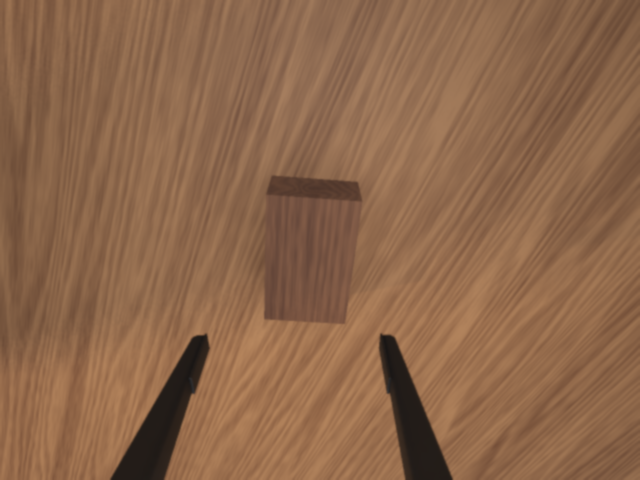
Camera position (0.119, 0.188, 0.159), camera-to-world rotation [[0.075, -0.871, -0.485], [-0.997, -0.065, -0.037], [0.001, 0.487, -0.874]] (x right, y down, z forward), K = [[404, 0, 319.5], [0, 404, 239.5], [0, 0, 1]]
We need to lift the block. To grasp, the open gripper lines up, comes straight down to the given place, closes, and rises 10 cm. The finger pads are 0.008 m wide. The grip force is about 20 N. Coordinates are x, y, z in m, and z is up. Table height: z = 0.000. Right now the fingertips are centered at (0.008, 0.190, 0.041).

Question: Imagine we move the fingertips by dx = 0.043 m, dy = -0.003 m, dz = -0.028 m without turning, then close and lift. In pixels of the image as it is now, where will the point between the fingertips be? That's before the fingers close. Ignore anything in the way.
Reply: (311, 210)

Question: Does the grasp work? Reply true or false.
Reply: true

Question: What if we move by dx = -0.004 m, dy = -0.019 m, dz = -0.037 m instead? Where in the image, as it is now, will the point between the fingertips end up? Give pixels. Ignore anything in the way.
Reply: (338, 295)

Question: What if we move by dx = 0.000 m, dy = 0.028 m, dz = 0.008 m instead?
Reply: (217, 352)

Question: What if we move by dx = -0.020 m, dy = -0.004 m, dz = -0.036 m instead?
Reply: (304, 319)

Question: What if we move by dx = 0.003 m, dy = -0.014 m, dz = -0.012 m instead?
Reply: (328, 317)

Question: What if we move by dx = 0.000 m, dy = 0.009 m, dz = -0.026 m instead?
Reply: (277, 298)

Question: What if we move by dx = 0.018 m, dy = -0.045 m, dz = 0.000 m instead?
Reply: (416, 310)
